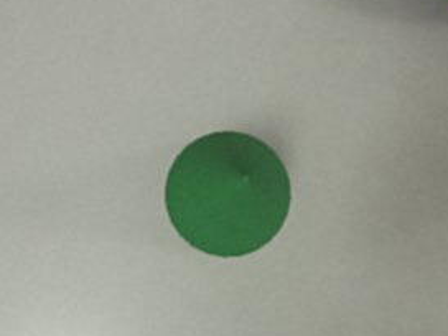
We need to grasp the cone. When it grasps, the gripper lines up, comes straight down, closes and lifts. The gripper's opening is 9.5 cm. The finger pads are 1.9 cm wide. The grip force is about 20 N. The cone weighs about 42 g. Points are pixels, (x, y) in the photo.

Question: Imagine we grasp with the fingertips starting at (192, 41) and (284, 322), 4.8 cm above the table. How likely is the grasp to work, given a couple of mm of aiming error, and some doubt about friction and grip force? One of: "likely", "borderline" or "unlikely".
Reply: likely
